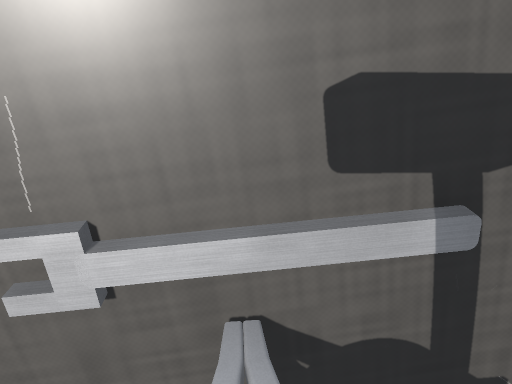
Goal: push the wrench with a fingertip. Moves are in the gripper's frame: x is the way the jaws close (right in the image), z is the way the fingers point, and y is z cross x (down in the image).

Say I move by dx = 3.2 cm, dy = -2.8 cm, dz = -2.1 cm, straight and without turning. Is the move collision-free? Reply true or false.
true

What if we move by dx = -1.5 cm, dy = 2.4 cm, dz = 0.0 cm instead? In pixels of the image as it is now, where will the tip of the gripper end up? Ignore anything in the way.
[211, 376]
